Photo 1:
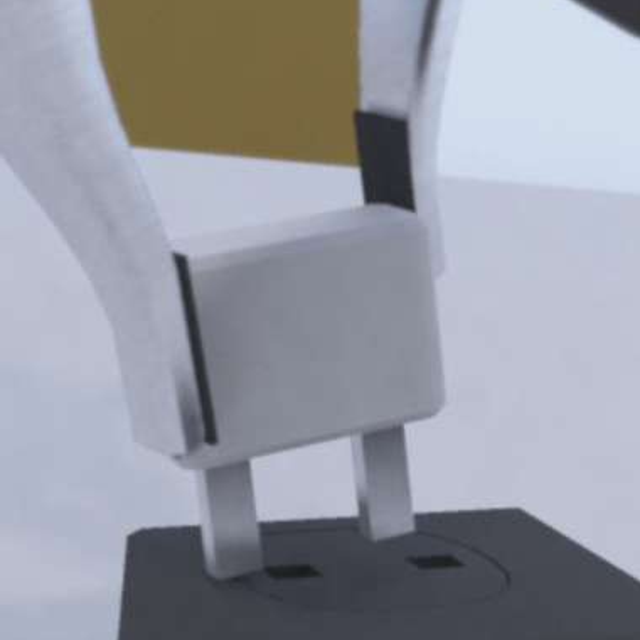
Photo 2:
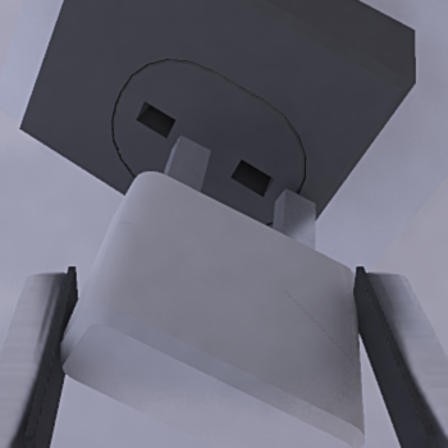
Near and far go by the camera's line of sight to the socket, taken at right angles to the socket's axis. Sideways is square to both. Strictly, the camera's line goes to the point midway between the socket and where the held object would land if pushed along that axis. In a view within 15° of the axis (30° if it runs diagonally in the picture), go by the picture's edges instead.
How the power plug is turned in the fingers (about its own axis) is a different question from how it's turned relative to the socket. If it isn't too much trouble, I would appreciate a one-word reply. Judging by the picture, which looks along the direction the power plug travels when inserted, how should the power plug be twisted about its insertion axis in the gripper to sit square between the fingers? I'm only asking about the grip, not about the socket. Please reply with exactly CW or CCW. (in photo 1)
CCW
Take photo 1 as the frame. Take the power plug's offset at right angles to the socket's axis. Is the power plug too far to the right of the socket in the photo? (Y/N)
N
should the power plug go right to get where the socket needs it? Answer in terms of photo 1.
yes
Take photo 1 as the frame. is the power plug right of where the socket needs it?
no
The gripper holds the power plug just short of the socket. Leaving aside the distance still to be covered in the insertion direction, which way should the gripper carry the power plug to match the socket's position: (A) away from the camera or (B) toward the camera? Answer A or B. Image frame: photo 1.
A
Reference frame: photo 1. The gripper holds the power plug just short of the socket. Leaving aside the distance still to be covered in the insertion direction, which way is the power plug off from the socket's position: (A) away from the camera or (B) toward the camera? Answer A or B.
B
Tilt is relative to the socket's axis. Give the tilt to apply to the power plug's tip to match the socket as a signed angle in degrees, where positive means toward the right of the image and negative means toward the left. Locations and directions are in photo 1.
-12°
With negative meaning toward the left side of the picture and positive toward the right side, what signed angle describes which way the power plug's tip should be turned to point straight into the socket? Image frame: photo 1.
-12°
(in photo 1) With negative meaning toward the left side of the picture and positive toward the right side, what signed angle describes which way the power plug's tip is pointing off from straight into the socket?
+12°
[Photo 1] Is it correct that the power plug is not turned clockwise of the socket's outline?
No
